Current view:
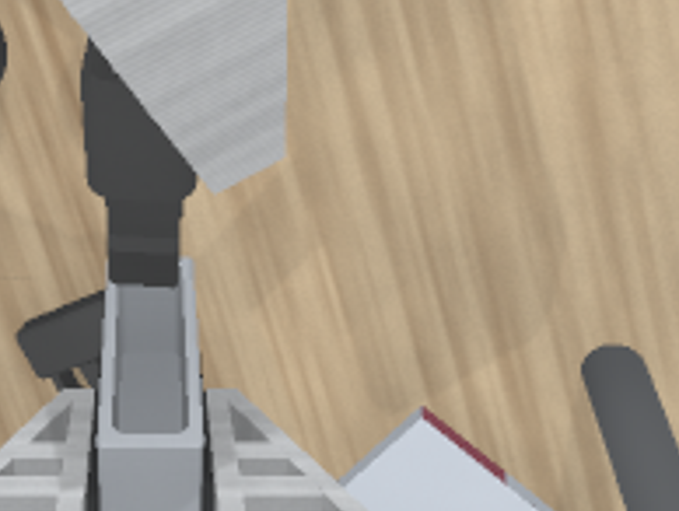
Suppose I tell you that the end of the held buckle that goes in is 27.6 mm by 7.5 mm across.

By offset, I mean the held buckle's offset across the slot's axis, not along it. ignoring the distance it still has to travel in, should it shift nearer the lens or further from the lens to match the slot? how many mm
nearer the lens, 7.5 mm
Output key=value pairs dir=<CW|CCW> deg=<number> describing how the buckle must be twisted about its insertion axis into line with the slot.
dir=CCW deg=5
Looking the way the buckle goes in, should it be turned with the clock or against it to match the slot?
Against it
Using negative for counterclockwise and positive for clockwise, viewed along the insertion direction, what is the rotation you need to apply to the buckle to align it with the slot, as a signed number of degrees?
-5°
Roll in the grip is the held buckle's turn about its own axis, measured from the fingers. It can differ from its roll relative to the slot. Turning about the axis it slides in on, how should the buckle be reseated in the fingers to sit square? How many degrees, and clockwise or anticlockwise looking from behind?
20 degrees anticlockwise
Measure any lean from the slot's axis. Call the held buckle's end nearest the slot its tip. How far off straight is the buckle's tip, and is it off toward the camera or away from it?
12°, away from the camera
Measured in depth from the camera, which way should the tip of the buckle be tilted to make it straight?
Toward the camera
